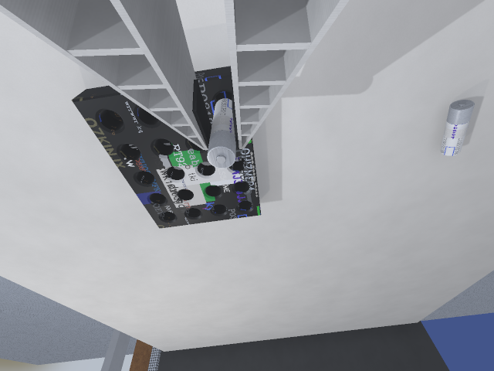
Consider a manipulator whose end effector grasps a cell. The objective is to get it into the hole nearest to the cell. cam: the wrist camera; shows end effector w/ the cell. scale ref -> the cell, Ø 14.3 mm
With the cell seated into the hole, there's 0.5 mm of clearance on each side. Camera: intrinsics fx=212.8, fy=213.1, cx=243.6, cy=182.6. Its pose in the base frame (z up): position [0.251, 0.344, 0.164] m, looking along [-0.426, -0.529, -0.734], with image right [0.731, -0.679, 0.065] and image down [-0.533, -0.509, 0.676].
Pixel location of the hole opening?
(225, 103)
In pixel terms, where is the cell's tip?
(225, 108)
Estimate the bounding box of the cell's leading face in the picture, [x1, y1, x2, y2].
[214, 98, 236, 118]
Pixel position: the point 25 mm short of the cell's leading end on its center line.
(223, 130)
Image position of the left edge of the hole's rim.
(214, 103)
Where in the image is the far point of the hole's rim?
(225, 114)
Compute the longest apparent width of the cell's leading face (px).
22 px
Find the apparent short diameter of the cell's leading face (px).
20 px
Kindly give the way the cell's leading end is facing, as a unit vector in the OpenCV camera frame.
[-0.01, -0.73, 0.68]
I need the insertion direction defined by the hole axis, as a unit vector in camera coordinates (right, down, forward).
[-0.07, -0.68, 0.73]
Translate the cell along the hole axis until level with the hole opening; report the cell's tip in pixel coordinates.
(225, 105)
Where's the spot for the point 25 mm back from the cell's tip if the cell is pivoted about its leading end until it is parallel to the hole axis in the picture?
(225, 126)
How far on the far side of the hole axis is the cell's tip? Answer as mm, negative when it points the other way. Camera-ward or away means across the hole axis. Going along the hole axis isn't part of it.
0.8
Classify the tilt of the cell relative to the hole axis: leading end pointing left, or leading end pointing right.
right
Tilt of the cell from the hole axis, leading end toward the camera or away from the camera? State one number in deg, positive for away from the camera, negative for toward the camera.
-5
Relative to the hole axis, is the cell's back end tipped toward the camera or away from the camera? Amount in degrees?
away, 5°
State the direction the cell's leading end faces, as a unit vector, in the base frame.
[0.09, 0.02, -1.00]
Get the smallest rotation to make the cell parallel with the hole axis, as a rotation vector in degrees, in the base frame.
[-1, 5, 0]
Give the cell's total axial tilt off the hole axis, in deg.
6°
